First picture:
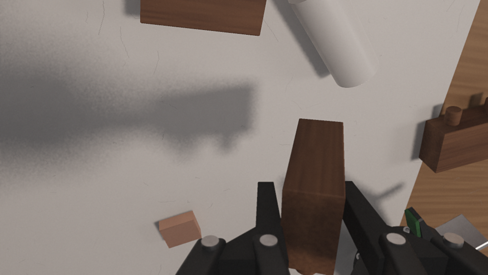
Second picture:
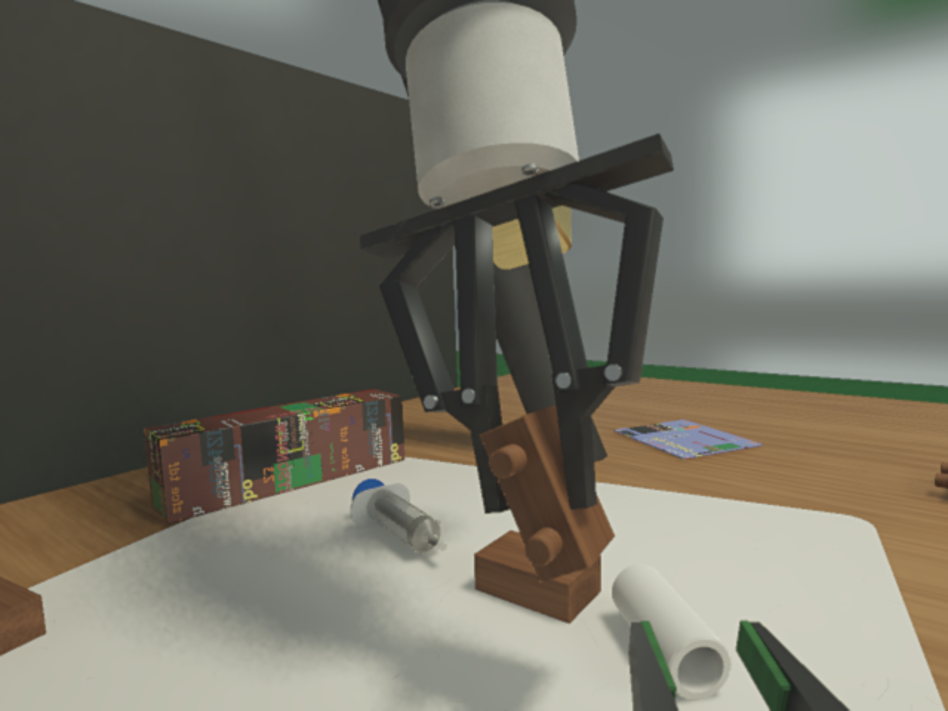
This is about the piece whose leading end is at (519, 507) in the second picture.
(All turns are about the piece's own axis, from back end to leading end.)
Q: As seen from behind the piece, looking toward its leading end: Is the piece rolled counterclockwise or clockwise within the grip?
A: Clockwise
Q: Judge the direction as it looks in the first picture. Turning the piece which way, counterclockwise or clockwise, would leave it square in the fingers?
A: Counterclockwise
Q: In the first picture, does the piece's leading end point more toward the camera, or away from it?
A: Away
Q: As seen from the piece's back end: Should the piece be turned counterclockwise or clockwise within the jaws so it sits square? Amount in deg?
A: Counterclockwise, 14°
